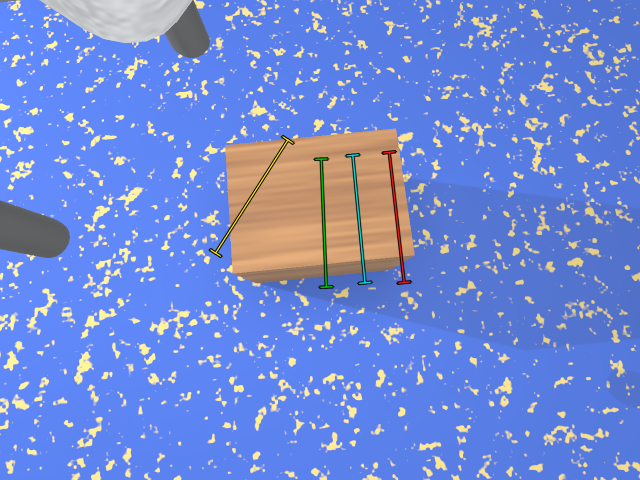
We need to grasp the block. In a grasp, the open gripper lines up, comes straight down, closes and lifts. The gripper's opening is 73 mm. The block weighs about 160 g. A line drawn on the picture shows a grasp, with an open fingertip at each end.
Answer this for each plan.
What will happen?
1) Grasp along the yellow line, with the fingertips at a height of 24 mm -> It slips out as the fingers close.
